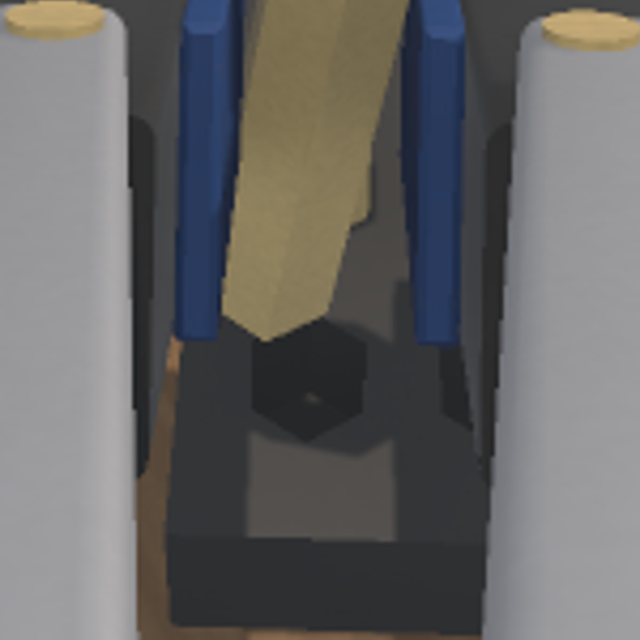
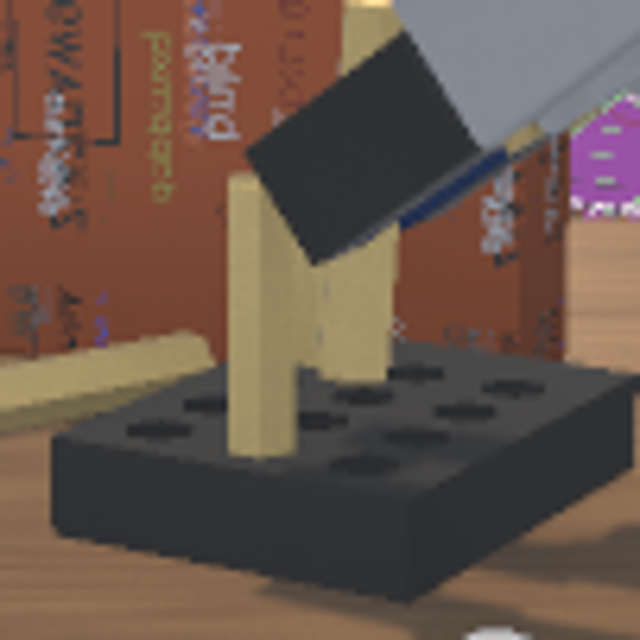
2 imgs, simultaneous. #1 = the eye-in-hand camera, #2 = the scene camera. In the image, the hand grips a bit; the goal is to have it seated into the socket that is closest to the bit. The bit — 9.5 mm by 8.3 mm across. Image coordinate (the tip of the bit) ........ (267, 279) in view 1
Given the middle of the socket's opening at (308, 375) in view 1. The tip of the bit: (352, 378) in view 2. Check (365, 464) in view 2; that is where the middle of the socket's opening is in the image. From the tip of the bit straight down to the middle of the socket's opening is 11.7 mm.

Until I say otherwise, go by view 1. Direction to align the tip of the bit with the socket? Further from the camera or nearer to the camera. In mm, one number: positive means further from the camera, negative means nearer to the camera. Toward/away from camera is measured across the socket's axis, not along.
-0.4
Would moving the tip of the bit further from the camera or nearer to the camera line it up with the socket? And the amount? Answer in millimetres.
nearer, 0.4 mm
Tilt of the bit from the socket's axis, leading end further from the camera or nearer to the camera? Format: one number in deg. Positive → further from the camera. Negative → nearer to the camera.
0
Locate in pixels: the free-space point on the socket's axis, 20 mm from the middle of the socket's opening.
(311, 214)
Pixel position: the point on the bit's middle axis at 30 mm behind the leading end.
(328, 7)
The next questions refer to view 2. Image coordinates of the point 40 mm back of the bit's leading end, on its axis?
(376, 51)
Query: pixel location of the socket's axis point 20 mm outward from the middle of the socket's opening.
(366, 308)
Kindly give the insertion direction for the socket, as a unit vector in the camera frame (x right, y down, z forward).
[0.00, 0.97, 0.24]
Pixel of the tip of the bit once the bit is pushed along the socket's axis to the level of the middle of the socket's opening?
(351, 470)
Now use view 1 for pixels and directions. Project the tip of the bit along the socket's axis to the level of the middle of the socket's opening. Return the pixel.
(267, 370)
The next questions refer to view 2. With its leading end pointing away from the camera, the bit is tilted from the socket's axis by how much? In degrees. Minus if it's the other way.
-6
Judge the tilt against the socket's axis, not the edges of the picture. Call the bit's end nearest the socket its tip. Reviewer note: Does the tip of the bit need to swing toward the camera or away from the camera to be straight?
The tip needs to swing 6° away from the camera.
